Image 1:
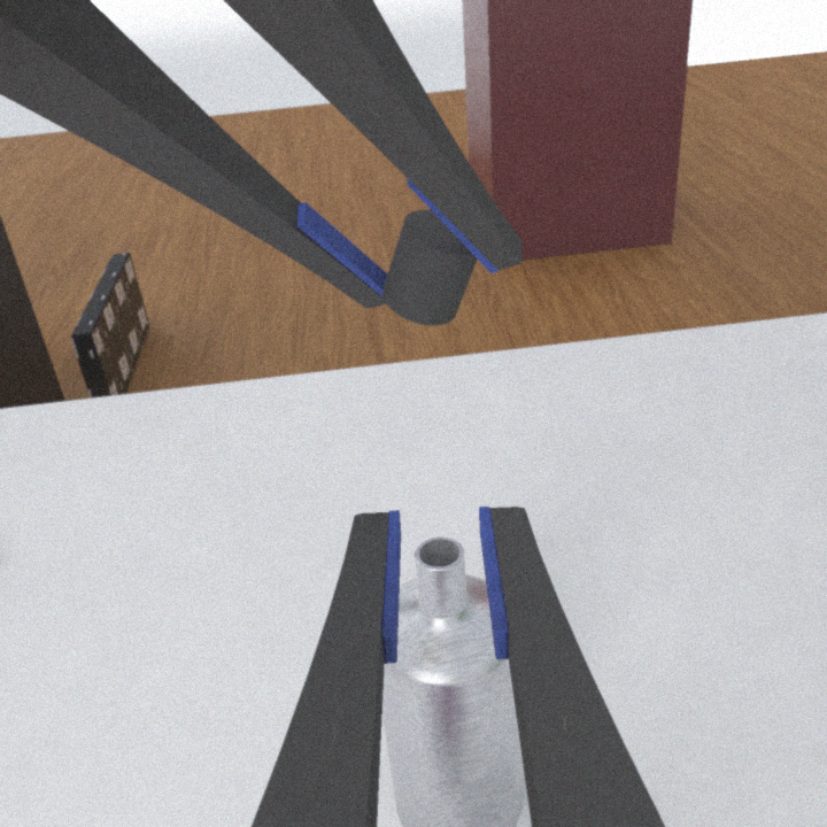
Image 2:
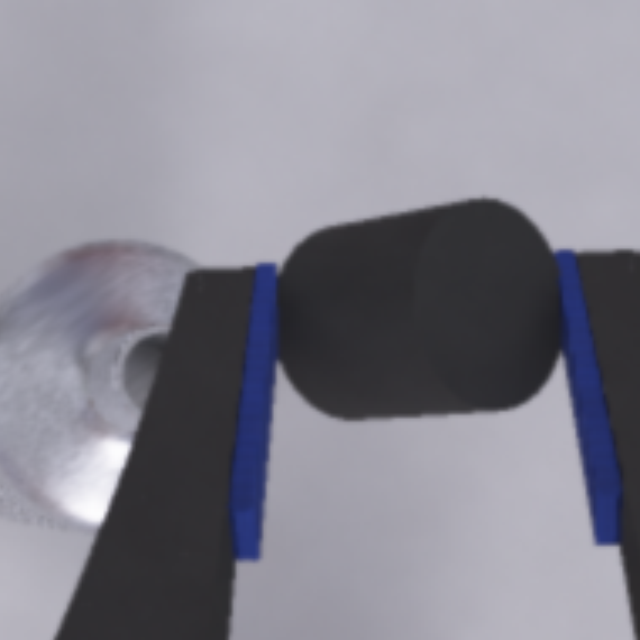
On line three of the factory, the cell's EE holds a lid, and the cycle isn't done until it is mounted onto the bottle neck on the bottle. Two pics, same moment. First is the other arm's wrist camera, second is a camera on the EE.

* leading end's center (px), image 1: (419, 302)
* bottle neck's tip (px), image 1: (439, 552)
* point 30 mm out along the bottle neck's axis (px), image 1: (432, 469)
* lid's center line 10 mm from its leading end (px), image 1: (431, 267)
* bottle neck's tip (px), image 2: (164, 374)
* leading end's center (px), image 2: (347, 322)
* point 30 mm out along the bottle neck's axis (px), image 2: (217, 359)
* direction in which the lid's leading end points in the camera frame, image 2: [-0.64, 0.19, 0.74]
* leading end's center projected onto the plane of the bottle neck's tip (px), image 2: (165, 376)
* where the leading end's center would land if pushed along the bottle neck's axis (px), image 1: (439, 553)
